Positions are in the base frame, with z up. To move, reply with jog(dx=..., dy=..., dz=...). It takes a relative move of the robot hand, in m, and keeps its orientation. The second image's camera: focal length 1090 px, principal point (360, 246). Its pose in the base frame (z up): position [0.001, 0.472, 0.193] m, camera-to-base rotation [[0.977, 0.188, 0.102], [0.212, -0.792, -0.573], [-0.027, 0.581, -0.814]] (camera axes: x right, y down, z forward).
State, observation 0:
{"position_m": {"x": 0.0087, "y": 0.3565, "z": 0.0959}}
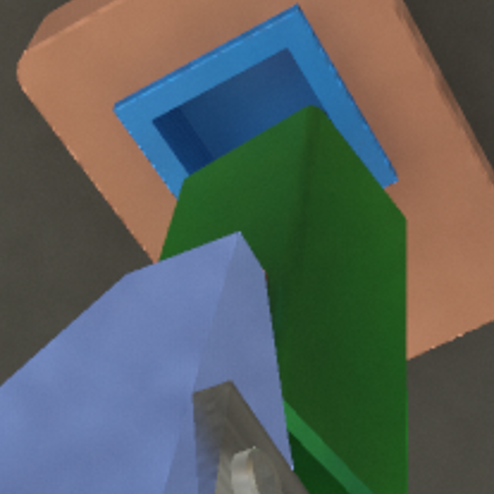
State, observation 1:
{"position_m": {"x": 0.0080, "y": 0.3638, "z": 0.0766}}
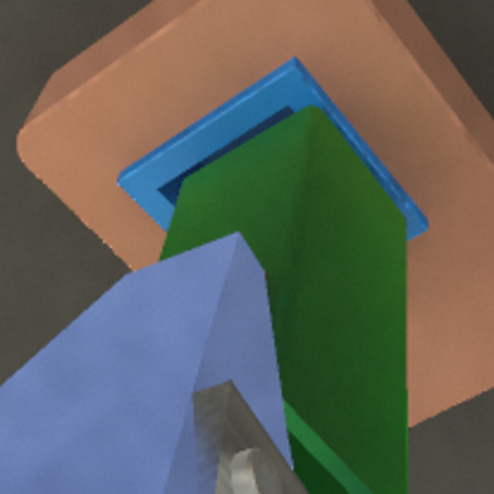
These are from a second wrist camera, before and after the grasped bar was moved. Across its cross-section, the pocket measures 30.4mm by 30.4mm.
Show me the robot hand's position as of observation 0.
{"x": 0.0087, "y": 0.3565, "z": 0.0959}
